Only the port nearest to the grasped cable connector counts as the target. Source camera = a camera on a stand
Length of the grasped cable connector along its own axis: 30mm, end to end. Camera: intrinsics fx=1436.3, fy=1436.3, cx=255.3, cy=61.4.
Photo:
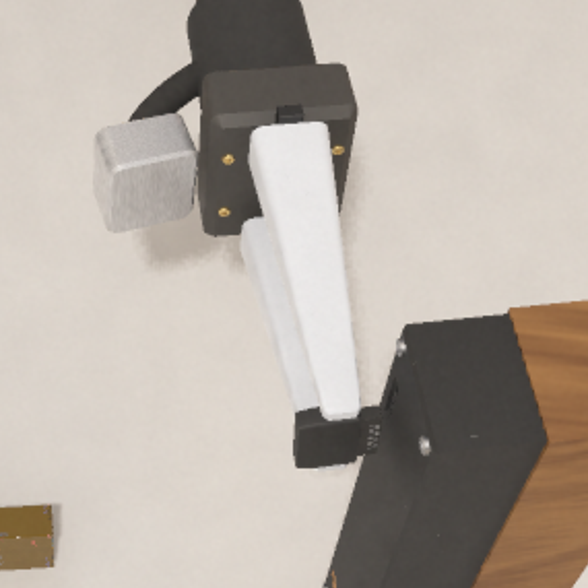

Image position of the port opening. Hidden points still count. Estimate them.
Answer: [391, 400]
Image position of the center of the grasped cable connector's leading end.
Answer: [378, 429]
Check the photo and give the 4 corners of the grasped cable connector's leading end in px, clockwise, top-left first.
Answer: [379, 404], [382, 417], [376, 453], [373, 441]
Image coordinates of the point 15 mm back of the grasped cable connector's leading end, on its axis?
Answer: [336, 435]
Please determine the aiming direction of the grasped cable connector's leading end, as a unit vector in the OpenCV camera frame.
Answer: [0.99, -0.11, 0.12]
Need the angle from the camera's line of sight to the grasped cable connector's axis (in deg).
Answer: 80
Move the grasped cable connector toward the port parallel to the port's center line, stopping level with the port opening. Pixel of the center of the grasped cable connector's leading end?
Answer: [388, 428]
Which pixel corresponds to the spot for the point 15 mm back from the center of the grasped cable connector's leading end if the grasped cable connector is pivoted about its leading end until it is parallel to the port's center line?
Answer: [336, 434]
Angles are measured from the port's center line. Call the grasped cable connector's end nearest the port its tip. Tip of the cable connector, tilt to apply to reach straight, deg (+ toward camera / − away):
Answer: -3°
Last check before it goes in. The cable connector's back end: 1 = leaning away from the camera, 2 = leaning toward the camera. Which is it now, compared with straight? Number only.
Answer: 1
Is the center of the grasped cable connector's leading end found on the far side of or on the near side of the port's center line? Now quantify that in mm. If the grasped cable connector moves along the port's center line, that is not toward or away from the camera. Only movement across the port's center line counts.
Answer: Hard to tell from this view: probably between 2.0 mm to the far side and 16.0 mm to the far side. A closer look or another angle would help.
